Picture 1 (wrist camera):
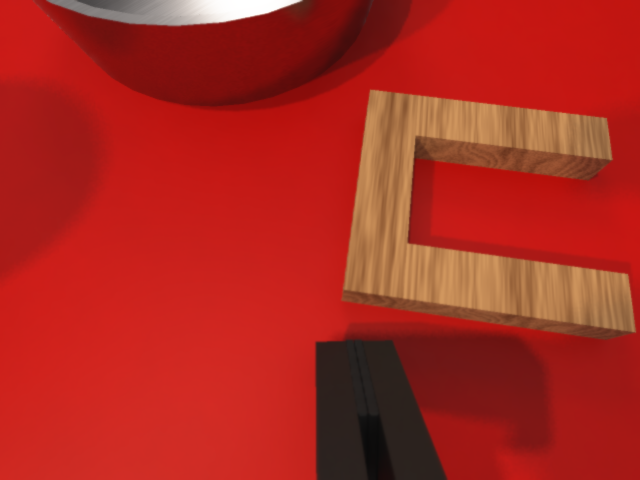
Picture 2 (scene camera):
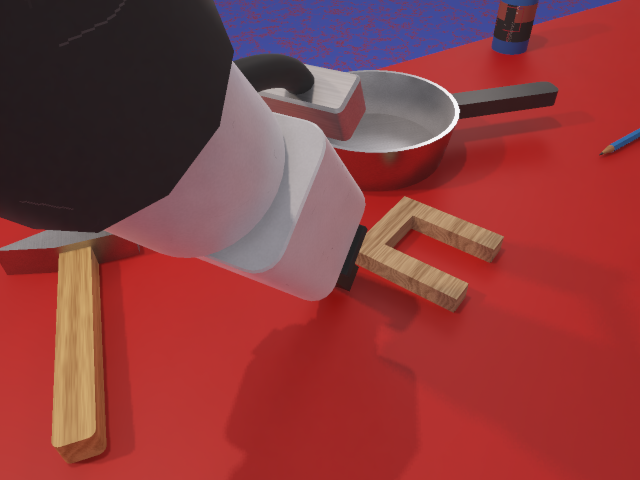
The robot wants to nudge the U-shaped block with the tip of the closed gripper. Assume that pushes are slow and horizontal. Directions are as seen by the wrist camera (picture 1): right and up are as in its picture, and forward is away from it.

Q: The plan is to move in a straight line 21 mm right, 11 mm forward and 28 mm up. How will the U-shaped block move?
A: It slides along with almost no turn.

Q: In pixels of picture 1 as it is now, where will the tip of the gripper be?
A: (419, 265)

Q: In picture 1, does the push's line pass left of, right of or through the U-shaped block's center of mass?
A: Through it
